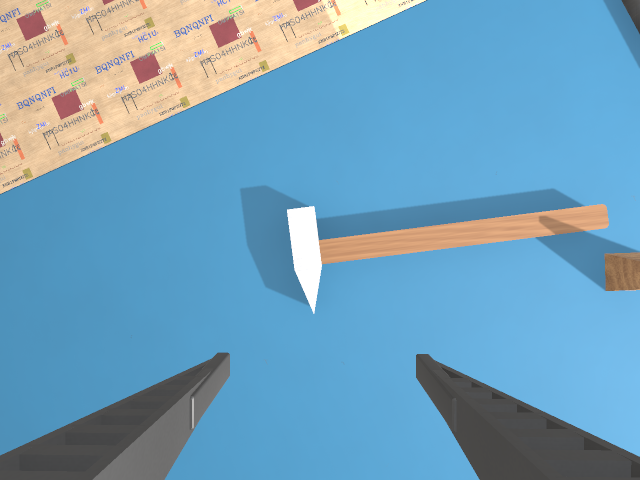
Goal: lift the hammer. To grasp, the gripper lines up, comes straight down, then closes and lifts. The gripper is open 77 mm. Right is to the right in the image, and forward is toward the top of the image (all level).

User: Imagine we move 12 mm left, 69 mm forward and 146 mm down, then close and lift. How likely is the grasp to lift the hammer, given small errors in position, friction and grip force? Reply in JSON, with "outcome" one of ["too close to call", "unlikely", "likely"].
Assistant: {"outcome": "likely"}

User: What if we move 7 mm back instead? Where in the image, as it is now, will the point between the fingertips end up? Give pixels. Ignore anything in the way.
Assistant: (322, 381)

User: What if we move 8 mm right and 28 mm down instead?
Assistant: (338, 342)
